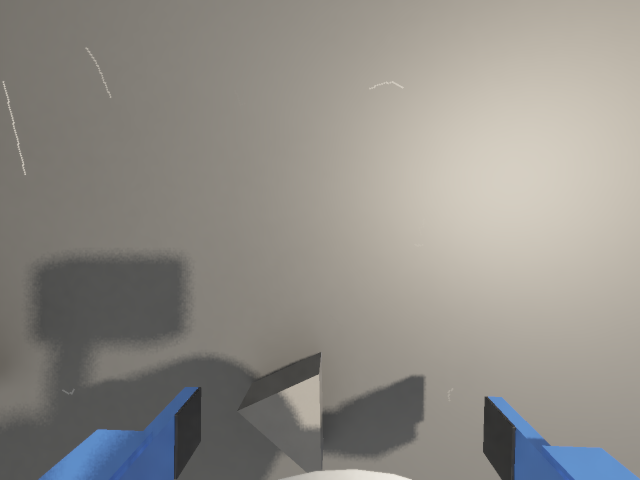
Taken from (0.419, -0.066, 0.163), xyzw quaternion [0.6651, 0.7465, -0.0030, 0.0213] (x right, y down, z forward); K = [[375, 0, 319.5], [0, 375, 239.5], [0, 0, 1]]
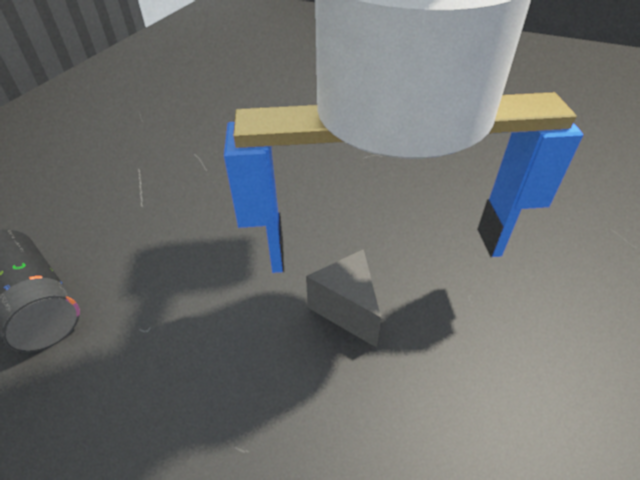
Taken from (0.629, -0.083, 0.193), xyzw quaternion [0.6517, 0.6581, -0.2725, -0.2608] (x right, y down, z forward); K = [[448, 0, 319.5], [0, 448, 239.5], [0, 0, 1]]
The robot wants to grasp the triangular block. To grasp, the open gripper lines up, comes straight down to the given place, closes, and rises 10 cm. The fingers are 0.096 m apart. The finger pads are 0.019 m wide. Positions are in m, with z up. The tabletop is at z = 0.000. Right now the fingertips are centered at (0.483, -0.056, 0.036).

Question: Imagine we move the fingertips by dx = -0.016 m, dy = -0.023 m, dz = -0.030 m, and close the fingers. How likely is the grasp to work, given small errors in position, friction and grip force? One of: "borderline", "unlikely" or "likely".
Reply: borderline

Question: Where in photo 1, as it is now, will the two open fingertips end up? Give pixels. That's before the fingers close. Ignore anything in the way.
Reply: (177, 336) and (403, 342)
